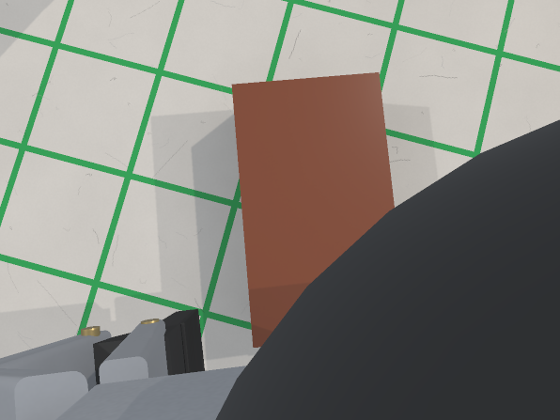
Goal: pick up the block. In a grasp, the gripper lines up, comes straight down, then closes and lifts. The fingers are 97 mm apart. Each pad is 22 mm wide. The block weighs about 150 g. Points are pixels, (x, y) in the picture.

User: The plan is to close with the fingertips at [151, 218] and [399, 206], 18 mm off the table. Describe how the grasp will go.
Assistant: It's held firmly, and lifts cleanly.
